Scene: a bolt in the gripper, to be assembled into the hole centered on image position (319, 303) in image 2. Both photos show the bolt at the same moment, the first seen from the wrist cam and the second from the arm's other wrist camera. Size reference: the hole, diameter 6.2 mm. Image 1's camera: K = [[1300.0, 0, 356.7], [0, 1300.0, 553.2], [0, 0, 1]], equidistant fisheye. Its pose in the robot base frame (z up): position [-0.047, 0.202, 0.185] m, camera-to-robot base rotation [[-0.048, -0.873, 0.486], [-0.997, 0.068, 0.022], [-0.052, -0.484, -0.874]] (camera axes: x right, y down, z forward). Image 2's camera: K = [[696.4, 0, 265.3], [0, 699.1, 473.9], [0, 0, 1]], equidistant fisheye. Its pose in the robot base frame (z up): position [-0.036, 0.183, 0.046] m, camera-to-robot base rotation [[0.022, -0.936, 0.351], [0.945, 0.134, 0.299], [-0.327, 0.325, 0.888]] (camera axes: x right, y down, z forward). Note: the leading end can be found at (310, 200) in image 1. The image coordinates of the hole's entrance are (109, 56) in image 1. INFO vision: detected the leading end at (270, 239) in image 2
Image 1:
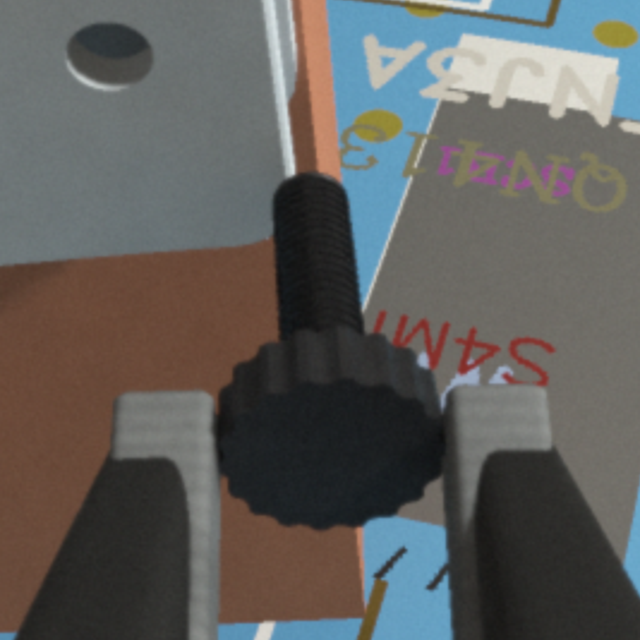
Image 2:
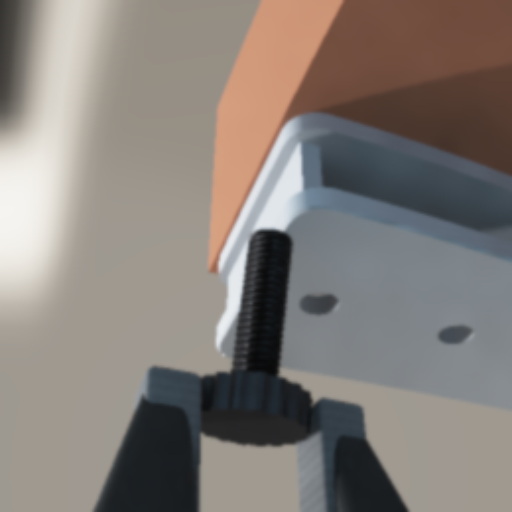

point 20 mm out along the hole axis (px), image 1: (76, 266)
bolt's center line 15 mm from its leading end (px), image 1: (321, 334)
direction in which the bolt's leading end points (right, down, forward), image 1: [-0.08, -0.80, 0.60]
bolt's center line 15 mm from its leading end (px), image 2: (258, 341)
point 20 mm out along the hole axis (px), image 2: (324, 421)
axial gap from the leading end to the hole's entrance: 2 mm
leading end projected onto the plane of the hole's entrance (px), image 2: (270, 229)
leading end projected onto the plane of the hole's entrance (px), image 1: (310, 185)
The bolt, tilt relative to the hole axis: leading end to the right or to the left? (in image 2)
right
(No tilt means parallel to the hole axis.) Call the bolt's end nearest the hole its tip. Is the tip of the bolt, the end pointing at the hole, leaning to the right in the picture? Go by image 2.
Yes
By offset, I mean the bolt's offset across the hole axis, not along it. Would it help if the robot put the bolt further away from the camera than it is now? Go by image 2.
Yes
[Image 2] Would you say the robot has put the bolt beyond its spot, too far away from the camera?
No
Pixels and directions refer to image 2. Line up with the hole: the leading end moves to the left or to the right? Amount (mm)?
7 mm right
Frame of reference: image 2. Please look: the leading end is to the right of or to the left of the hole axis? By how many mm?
7 mm left
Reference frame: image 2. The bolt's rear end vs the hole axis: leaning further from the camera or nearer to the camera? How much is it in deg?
5.8° further
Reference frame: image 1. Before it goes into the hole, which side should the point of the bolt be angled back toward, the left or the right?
It should be angled back toward the right.
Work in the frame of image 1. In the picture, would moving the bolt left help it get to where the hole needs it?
Yes
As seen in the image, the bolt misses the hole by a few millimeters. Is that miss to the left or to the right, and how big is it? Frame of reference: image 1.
To the right, 15 mm
